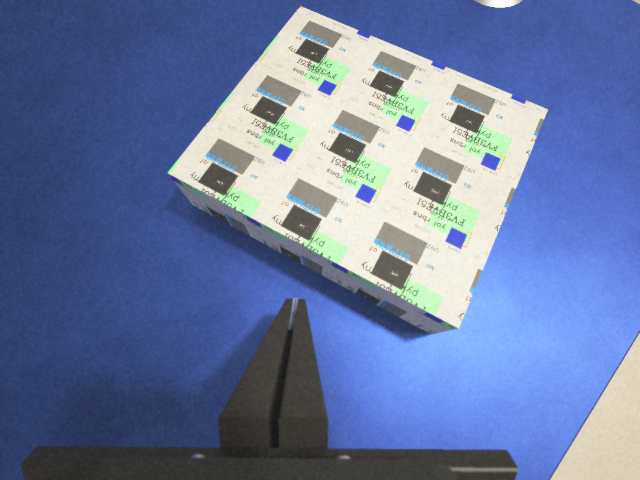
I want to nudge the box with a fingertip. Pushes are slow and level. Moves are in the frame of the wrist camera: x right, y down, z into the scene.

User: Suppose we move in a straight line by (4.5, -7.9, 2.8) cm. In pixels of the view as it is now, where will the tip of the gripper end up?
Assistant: (376, 165)

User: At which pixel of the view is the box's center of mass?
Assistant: (361, 159)

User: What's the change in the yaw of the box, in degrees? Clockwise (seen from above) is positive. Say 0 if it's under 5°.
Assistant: -10
